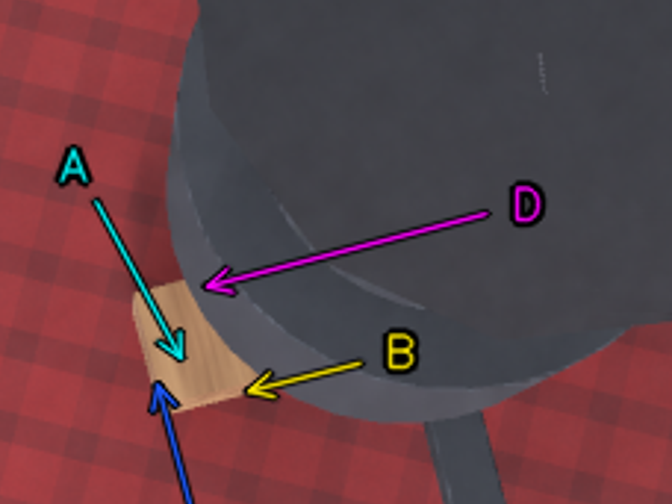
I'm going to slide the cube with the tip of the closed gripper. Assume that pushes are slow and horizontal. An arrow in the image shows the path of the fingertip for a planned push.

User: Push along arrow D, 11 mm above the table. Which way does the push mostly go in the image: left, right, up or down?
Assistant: left

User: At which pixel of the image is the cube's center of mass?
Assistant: (202, 342)

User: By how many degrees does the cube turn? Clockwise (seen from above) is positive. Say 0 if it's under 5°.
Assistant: -34
